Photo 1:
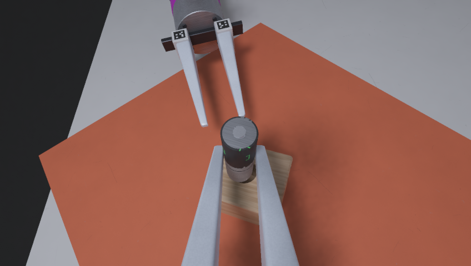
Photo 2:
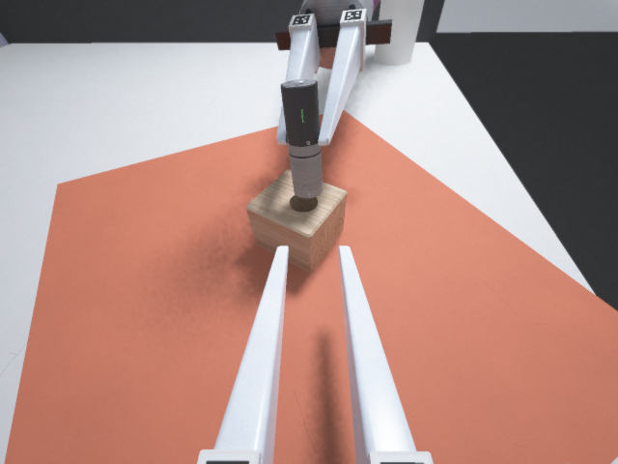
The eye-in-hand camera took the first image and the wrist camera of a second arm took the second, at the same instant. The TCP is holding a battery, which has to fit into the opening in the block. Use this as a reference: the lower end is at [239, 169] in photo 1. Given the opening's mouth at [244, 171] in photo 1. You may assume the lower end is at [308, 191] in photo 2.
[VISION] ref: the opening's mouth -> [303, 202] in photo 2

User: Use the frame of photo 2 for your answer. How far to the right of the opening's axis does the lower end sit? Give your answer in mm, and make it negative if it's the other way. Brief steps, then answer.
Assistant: Lower end at [308, 191], opening at [303, 202]
Gap along the axis ≈ 9.3 mm
Pushed straight in, it lands at [308, 200]
Its miss has a component of 5.2 px to the right
Scale that way ≈ 1.33 px/mm
Offset = 5.2 / 1.33 = 3.9 mm
=> +3.9
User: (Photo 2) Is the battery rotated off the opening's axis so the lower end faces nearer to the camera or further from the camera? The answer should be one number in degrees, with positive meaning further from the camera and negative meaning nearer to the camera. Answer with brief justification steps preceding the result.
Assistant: If it were straight, the battery would be seen about 50° from end-on
It's seen about 59° from end-on
Its back end leans 59 - 50 = 9° further from the camera, so its lower end points nearer to the camera
=> -9
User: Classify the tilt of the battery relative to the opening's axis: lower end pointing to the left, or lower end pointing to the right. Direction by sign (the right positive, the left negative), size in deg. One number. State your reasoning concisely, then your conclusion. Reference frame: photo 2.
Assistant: Lower end at [308, 191]
50 mm back along its center line: [302, 119]
If it were straight, that would be at [306, 124]
The difference has a component of 3.6 px to the left
At about 1.67 px/mm, that's 3.6 / 1.67 = 2.2 mm
Its back end leans asin(2.2 / 50) = 3° that way, so its lower end points to the right
=> +3
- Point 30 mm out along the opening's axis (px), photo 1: [241, 154]
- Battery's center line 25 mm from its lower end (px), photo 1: [239, 159]
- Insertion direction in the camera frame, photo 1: [0.10, 0.55, 0.83]
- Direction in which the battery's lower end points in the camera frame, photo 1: [0.02, 0.43, 0.90]
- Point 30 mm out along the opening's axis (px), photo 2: [301, 168]
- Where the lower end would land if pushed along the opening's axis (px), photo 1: [240, 174]
